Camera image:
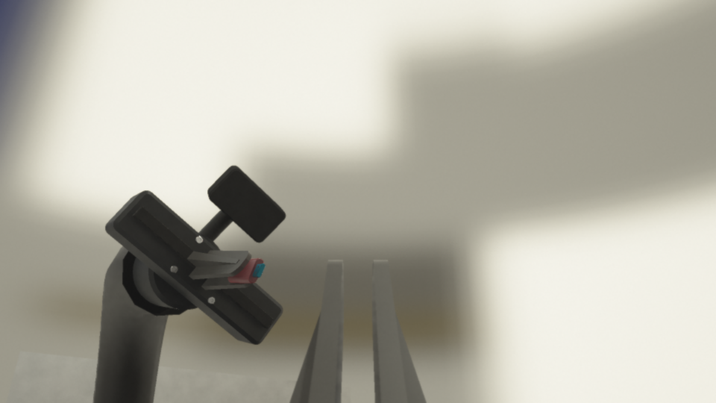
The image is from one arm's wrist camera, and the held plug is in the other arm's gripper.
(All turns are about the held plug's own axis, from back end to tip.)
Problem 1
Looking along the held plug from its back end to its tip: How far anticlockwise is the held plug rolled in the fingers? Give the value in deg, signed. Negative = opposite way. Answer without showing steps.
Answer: -15
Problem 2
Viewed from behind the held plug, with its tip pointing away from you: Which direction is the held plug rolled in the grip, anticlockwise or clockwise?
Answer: clockwise
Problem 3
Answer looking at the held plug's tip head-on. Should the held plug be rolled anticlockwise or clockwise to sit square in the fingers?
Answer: clockwise
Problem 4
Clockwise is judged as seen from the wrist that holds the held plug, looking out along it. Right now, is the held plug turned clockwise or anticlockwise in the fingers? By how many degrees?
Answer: clockwise, 15 degrees
